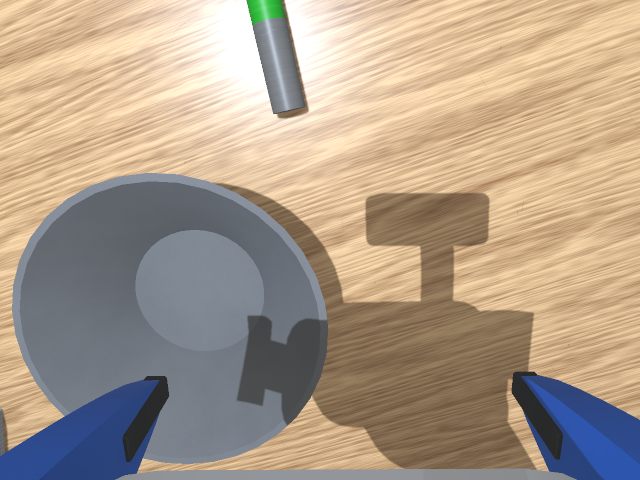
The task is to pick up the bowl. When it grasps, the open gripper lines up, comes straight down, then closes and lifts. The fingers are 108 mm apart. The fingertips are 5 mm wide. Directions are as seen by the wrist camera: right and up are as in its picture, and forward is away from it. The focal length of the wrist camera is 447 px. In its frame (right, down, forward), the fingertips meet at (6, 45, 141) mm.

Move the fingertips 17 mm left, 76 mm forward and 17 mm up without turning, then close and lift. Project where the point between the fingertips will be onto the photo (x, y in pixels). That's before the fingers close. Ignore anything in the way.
(296, 299)

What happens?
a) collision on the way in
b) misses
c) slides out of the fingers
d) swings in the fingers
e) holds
d

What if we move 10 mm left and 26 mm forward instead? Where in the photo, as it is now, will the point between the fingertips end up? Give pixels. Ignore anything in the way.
(308, 361)

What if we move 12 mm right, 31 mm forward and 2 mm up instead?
(366, 353)

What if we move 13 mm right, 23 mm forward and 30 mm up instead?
(370, 282)

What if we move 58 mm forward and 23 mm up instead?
(333, 290)

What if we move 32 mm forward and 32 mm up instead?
(334, 274)

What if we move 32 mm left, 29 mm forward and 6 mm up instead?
(250, 345)

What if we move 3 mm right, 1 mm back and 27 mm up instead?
(347, 300)
